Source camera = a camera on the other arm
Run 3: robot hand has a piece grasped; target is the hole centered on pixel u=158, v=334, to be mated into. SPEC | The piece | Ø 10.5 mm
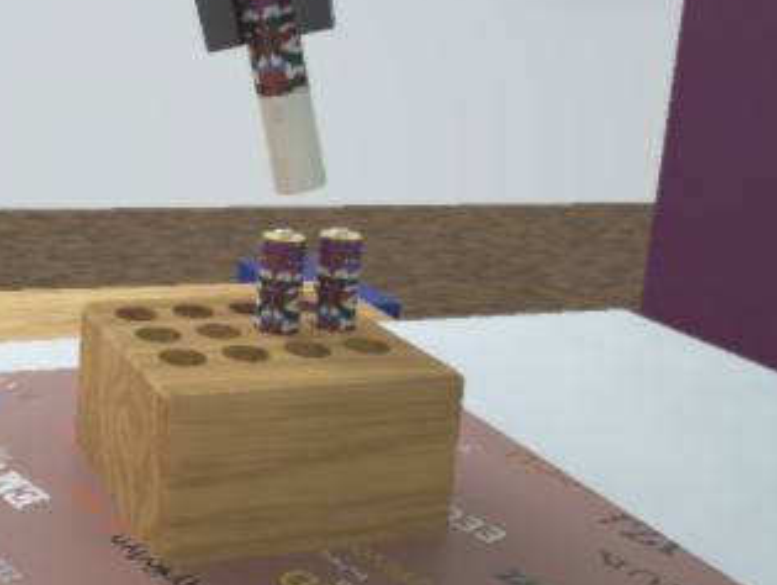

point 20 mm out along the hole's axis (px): [163, 249]
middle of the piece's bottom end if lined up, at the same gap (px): [169, 161]

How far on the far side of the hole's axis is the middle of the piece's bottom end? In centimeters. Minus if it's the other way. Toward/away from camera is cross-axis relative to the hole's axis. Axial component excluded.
-2.18

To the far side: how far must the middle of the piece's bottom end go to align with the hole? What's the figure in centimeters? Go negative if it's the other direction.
+2.18
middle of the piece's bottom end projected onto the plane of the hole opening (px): [284, 381]
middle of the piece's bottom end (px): [301, 189]

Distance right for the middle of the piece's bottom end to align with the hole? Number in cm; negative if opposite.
-2.78

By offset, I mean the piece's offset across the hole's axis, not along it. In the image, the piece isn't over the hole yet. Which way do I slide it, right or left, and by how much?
Left, 27.8 mm

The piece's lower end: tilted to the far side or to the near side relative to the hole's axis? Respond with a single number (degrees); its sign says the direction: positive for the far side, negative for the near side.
-1.4
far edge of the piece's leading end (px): [299, 184]
